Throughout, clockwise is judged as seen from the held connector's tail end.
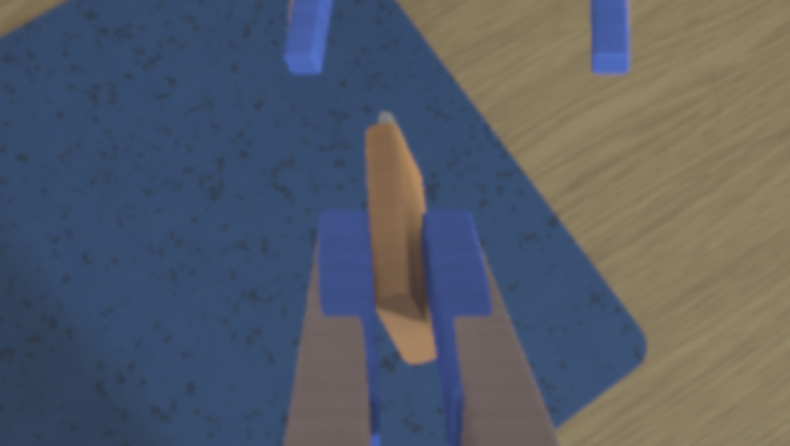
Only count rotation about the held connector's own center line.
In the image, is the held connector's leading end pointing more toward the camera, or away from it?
Away

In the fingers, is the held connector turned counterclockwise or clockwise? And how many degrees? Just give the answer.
22.8° counterclockwise

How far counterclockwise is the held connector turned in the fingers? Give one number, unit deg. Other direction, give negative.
22.8
